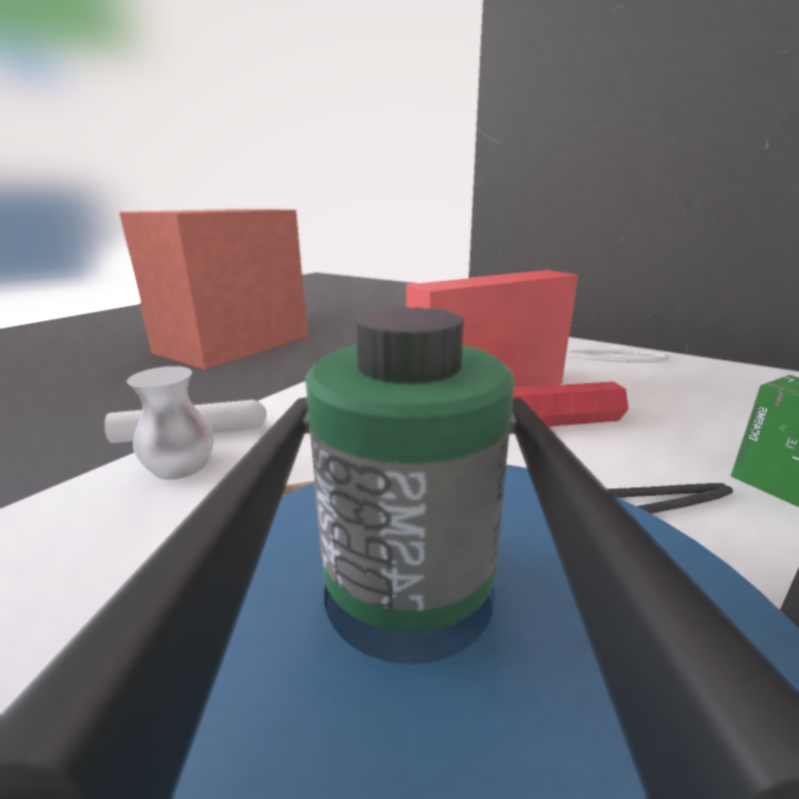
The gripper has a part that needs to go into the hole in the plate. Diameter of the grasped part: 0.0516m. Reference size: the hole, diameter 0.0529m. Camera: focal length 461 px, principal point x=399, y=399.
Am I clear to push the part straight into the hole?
Yes. It's lined up and straight, so guide it straight in.
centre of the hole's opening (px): x=409, y=586
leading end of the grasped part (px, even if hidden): x=409, y=564
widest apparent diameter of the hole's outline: 171 px
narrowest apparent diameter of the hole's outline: 133 px
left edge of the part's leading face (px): x=331, y=563
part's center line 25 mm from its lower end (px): x=409, y=495
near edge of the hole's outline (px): x=408, y=664
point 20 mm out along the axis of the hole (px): x=409, y=534
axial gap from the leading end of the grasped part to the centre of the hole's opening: 9 mm
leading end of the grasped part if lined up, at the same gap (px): x=409, y=563
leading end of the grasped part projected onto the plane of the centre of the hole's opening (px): x=409, y=586
